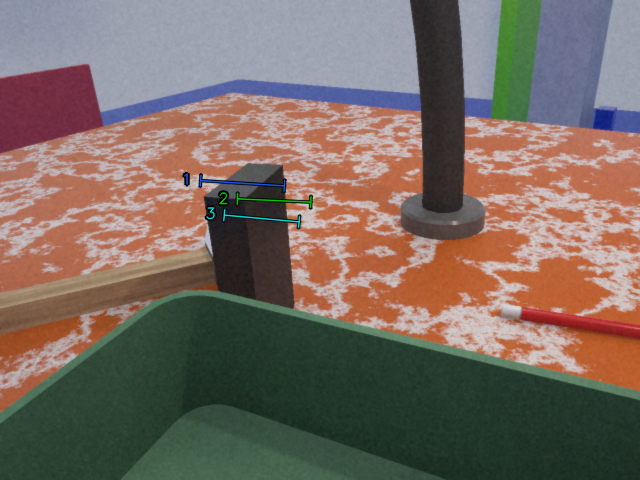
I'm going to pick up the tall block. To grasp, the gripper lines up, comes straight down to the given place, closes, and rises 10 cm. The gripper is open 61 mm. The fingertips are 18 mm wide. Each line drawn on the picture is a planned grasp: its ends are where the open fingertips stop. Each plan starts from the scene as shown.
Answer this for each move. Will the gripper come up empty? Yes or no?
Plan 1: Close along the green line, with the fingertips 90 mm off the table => Yes
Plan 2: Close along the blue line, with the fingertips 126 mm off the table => Yes
